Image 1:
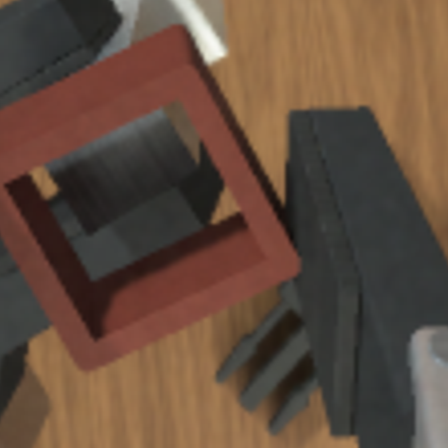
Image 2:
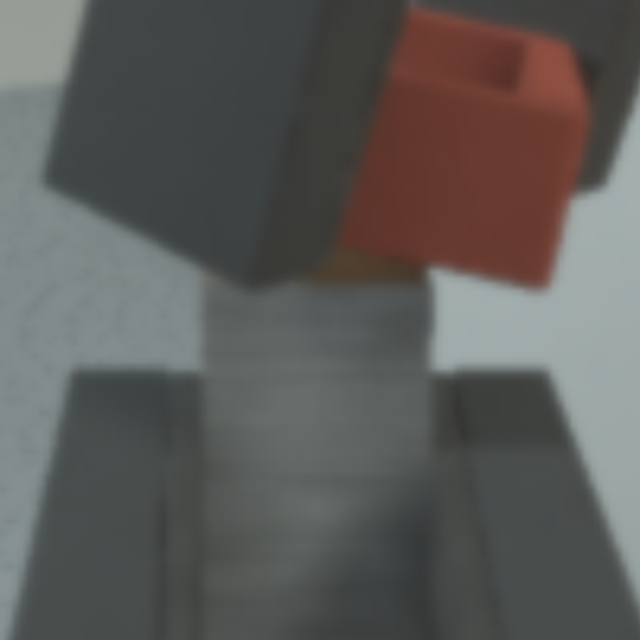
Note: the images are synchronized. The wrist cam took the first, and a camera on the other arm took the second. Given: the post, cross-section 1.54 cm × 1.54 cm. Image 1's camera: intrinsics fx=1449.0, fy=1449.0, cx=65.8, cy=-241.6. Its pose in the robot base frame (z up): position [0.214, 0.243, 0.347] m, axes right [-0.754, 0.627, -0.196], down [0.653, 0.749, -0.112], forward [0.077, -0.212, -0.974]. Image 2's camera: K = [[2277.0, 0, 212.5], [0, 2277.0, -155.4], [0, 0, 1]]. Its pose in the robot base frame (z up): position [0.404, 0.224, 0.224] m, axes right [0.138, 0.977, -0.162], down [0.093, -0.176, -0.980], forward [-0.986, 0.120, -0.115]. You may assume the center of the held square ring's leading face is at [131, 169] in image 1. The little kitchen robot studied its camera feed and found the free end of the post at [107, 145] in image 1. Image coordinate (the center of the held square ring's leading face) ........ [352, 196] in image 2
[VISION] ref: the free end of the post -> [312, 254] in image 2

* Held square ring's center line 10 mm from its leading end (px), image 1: [135, 214]
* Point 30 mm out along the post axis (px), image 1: [88, 233]
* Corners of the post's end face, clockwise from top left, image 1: [16, 123], [127, 54], [200, 167], [88, 236]
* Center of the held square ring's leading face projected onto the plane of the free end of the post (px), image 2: [352, 248]
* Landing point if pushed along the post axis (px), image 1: [132, 160]
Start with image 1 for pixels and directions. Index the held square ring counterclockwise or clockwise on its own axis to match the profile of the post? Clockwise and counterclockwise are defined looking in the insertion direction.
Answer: Counterclockwise
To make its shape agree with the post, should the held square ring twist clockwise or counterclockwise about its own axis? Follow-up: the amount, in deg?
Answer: 6° counterclockwise
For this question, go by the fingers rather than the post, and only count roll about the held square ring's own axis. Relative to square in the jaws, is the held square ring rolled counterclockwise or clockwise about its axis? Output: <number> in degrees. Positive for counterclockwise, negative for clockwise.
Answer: 27
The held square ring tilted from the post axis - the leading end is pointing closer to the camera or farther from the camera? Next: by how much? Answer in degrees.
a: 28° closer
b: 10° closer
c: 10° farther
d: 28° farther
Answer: b
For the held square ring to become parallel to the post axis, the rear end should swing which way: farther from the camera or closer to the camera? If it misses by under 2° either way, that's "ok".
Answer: Closer
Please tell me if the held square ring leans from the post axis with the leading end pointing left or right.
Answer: Left
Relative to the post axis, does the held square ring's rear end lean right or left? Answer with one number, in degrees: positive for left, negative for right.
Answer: -7
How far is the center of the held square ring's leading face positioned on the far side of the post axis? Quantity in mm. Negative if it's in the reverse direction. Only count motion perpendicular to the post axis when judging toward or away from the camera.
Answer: 1.1
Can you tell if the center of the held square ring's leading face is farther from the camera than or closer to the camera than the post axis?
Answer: Farther
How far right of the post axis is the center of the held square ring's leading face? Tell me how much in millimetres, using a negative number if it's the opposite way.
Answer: 3.1
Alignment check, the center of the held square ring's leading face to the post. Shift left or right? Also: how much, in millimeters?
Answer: 3.1 mm left
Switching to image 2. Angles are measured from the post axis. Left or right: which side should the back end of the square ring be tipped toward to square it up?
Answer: Left
